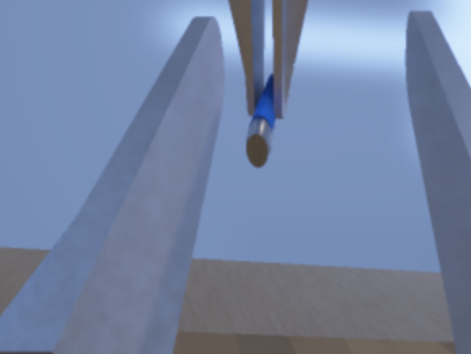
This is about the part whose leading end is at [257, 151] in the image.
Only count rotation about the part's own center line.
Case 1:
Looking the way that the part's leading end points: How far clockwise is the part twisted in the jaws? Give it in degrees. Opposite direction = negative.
-5
